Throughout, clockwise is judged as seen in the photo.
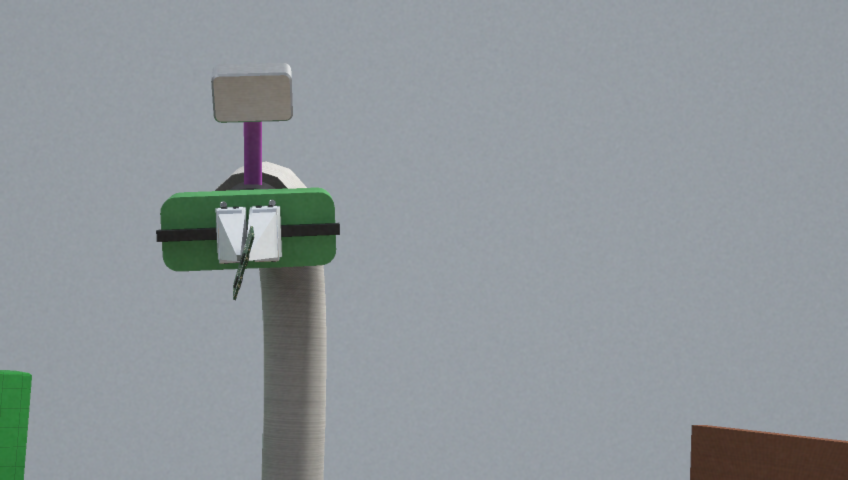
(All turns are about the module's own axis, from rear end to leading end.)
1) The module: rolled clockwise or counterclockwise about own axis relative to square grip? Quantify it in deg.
Clockwise, 18.8°
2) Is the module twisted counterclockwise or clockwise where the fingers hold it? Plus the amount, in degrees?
Clockwise, 18.8°
